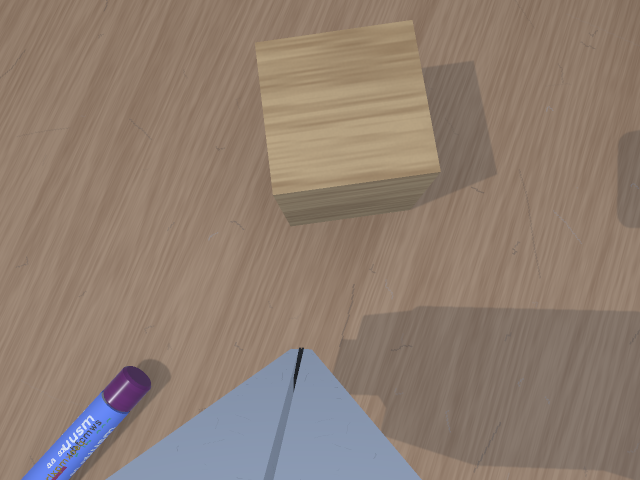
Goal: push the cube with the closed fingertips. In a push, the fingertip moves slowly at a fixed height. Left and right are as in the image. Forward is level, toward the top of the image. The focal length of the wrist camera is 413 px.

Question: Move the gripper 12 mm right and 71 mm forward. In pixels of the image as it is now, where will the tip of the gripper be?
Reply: [338, 154]

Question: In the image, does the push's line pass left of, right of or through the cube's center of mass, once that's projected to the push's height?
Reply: Through it

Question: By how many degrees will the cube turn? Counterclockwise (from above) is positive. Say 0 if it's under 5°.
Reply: 0

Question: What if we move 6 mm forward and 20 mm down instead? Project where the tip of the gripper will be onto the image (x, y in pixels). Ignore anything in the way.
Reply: [306, 342]

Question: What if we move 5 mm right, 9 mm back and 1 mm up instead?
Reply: [316, 398]

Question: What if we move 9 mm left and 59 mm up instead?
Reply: [225, 419]

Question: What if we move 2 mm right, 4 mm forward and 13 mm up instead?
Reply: [305, 359]

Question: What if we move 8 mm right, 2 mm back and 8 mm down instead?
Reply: [326, 369]
